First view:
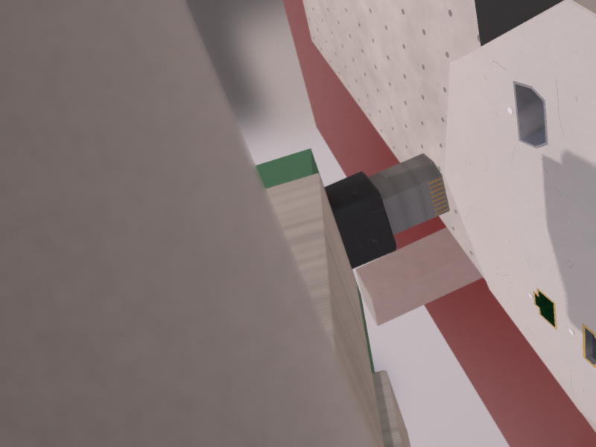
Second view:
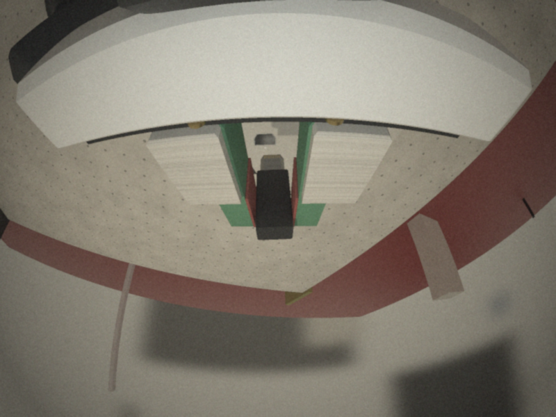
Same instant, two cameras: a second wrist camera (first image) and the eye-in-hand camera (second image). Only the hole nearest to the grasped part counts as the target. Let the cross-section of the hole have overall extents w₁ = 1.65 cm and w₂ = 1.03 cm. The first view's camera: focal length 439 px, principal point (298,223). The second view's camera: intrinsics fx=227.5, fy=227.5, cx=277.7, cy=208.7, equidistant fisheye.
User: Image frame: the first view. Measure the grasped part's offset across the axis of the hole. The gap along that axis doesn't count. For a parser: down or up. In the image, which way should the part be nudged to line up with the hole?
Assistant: up
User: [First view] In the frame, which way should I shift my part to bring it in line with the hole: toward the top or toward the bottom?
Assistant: top
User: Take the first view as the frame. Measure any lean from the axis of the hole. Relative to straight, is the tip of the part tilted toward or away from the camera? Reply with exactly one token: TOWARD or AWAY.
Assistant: TOWARD
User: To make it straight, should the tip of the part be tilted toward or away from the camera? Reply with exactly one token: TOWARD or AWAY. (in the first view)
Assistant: AWAY
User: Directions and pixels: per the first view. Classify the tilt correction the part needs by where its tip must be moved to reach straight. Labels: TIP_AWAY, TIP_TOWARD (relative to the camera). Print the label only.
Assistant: TIP_AWAY
